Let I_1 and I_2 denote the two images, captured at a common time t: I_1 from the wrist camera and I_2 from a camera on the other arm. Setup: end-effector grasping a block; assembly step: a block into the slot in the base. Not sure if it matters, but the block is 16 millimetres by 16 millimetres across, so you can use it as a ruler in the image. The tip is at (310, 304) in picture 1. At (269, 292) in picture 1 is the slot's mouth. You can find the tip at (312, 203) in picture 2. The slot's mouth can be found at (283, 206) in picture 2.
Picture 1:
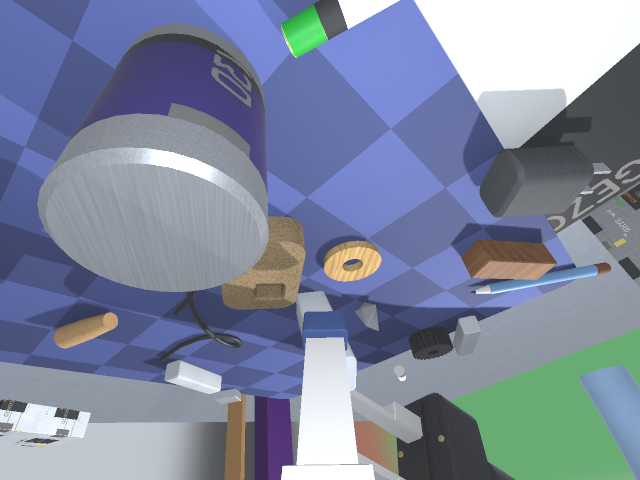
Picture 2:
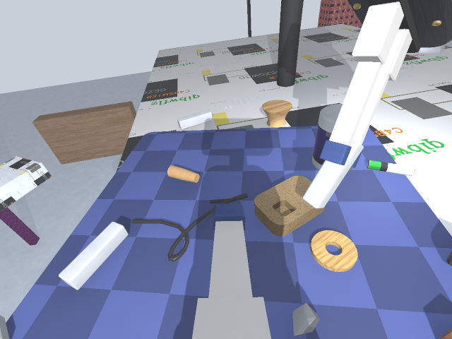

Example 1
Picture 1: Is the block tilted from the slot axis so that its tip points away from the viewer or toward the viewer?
Away

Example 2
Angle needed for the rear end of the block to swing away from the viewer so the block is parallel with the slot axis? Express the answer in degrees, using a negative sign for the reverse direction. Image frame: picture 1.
33.5

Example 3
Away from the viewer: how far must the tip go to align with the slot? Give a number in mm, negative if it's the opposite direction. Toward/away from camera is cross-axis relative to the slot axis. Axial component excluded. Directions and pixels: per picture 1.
9.7

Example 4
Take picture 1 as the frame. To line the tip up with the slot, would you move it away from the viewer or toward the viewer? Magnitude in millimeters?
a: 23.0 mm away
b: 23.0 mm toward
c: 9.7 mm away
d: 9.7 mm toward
c

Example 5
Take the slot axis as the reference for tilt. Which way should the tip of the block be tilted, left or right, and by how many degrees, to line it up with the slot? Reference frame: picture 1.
Right, 4.1 degrees

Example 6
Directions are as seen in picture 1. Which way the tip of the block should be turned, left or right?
It should be turned to the right.
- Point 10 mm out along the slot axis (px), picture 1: (269, 307)
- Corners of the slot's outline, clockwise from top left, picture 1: (255, 284), (284, 284), (282, 298), (255, 299)
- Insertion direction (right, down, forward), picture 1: [-0.12, -0.76, 0.63]
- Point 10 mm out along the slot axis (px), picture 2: (284, 199)
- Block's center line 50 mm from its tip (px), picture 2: (344, 152)
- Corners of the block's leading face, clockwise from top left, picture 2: (302, 198), (309, 198), (323, 207), (315, 208)
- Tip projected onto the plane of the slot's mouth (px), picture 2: (310, 215)
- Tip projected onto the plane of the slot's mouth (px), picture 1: (307, 280)

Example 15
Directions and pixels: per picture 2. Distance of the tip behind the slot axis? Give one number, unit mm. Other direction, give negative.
-4.3

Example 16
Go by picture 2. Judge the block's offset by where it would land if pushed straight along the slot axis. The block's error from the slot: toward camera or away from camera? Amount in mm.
Toward camera, 4.3 mm.

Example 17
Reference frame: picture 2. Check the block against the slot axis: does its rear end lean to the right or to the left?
Right

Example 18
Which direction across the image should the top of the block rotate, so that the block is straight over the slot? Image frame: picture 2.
Left
